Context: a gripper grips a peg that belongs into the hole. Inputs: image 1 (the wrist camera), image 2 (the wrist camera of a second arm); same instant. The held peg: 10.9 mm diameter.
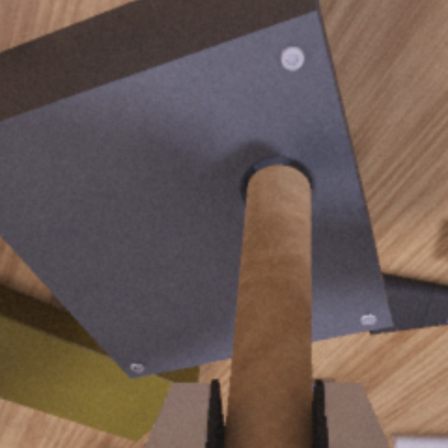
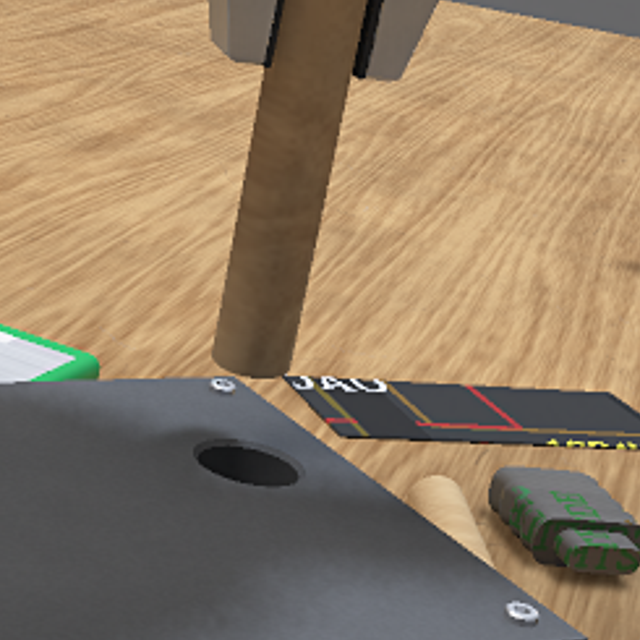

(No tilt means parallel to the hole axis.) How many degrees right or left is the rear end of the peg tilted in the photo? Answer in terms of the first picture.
3° left.

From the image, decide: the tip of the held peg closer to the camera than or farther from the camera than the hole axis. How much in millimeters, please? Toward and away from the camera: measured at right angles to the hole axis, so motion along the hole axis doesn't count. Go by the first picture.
8.0 mm closer

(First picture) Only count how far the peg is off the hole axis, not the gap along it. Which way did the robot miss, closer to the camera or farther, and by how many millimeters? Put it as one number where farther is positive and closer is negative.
-8.0 mm

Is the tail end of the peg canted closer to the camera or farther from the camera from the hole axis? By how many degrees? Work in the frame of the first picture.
6° farther

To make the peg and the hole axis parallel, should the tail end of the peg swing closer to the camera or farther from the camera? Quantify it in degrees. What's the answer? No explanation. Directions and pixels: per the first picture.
6° closer
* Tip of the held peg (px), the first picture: [278, 190]
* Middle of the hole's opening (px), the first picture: [278, 189]
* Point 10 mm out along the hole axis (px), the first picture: [279, 221]
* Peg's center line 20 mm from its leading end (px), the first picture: [275, 279]
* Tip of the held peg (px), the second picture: [250, 360]
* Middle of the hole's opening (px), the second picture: [249, 462]
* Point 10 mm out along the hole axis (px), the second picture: [263, 393]
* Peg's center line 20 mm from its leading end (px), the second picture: [277, 225]
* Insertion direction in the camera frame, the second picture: [-0.14, 0.93, 0.35]
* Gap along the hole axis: 11.6 mm
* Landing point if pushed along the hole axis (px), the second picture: [234, 438]
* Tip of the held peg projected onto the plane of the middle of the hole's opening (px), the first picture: [278, 154]

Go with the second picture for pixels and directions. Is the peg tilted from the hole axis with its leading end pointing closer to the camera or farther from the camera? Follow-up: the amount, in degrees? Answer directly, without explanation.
6° farther
